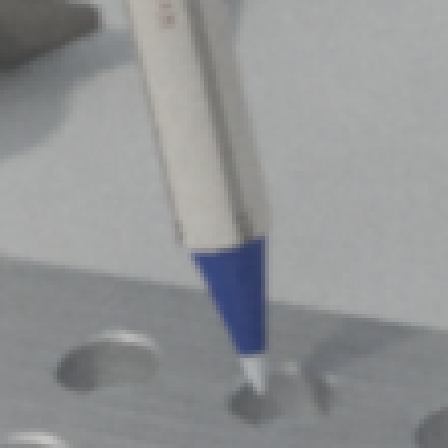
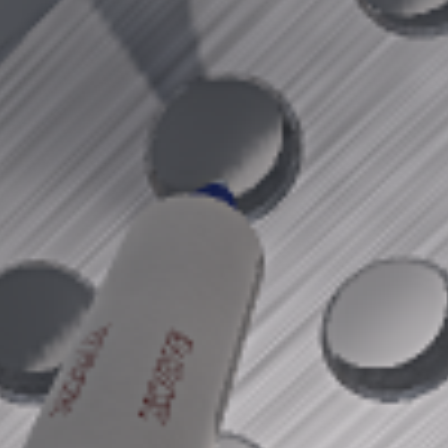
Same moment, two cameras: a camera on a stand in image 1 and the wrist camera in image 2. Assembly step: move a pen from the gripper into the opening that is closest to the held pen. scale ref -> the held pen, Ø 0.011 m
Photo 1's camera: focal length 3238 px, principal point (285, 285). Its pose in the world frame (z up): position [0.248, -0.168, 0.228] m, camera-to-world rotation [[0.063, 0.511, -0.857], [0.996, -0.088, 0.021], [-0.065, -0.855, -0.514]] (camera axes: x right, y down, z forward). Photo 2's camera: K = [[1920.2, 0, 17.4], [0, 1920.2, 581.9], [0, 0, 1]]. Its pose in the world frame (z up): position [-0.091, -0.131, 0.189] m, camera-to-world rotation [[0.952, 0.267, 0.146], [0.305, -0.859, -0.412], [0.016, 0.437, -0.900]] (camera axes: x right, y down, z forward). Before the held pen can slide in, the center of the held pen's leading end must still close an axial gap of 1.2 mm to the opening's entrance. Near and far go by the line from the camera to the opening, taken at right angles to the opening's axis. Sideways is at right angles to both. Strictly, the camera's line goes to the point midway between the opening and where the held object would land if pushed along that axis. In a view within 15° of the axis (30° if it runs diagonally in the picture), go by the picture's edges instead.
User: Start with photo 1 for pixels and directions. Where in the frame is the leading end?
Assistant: (261, 391)
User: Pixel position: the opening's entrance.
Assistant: (283, 395)
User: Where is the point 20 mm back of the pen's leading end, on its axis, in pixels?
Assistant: (225, 227)
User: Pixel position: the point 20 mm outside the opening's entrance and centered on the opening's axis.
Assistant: (271, 243)
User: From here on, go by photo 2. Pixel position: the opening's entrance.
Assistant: (223, 151)
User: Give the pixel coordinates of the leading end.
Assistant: (221, 185)
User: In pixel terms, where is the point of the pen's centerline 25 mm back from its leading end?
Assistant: (181, 289)
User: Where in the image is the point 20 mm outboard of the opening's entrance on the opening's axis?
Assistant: (253, 214)
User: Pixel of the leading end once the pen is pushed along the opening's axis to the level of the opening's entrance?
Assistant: (220, 181)
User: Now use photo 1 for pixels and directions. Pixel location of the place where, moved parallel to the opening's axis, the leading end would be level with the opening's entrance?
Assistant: (262, 399)
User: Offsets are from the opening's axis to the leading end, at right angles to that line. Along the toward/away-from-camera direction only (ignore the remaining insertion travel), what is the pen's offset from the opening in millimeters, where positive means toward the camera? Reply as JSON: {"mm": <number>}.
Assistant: {"mm": 0.6}
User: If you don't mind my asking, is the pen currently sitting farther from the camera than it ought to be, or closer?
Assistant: closer
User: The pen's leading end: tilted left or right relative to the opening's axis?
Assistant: Right
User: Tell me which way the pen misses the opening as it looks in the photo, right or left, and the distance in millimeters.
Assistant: Left, 2.4 millimeters
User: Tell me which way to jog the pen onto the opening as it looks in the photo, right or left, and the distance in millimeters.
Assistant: Right, 2.4 millimeters
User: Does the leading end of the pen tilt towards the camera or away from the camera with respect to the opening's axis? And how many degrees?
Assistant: 11° towards
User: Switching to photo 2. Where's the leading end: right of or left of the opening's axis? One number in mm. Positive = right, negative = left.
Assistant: -1.3
